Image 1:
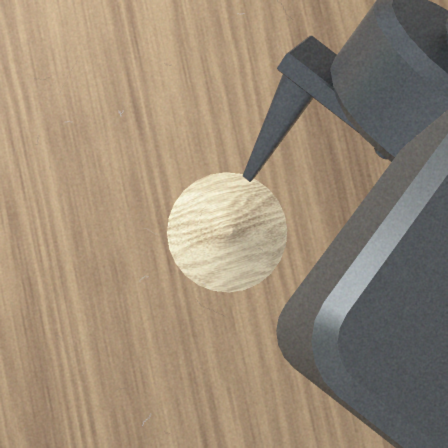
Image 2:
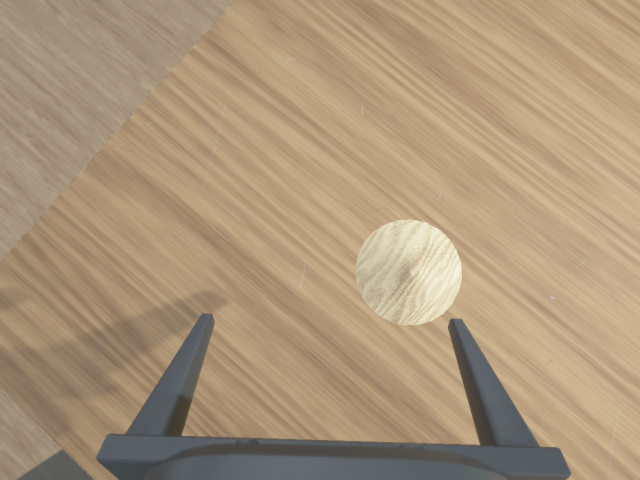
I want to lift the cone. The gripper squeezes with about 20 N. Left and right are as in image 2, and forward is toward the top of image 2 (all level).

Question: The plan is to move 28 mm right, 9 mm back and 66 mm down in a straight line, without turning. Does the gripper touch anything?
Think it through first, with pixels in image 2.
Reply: Path of the gripper's tip: (330, 320) to (382, 320)
Height above the table: 49 mm to -16 mm
After 53 mm, a finger hits the table at (459, 327).
Answer: Yes.
